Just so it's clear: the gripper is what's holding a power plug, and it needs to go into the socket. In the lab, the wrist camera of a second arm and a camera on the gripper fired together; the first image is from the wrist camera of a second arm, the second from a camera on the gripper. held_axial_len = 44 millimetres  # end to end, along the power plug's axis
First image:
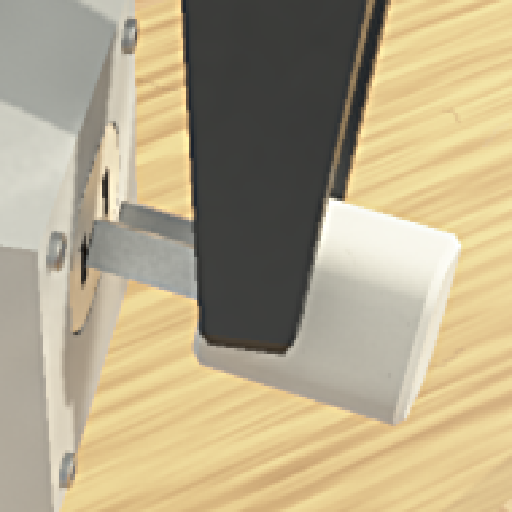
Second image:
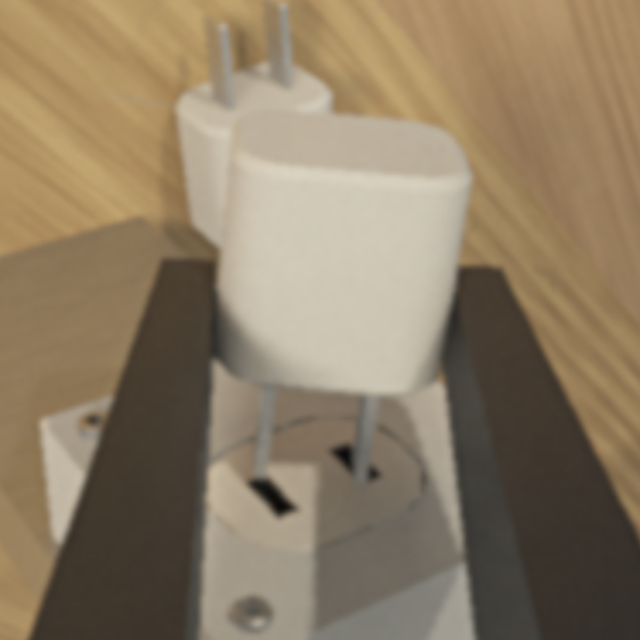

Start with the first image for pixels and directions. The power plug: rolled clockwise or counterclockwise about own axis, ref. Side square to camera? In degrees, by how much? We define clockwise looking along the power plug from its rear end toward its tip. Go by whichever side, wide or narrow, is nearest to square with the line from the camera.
Counterclockwise, 16°
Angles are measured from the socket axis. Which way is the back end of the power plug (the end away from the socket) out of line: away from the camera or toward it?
Toward it
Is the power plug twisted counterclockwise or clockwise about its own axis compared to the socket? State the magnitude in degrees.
Clockwise, 32°
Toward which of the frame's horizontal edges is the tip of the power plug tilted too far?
Toward the top edge
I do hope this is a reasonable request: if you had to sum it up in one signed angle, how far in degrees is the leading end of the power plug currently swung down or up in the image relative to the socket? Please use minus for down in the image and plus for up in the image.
+8°
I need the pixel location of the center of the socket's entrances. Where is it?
[95, 227]
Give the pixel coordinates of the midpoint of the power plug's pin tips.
[103, 231]
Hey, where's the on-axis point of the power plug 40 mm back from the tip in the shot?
[401, 320]
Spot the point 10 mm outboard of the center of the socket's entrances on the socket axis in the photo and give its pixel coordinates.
[170, 238]
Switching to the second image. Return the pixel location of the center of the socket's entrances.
[314, 479]
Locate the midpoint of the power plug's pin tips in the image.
[309, 470]
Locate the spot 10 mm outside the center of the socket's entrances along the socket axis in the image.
[316, 417]
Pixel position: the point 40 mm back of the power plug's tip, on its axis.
[346, 176]
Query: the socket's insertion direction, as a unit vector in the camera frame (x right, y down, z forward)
[-0.01, 0.82, 0.57]
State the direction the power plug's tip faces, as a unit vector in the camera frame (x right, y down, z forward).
[-0.09, 0.89, 0.46]
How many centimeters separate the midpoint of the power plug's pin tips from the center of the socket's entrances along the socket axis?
0.11 cm
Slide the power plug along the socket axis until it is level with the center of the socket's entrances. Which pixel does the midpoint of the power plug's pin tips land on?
[309, 476]
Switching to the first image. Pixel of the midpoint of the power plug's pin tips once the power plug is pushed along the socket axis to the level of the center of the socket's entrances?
[95, 229]
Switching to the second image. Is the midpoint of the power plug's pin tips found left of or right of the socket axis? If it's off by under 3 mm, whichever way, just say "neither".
neither
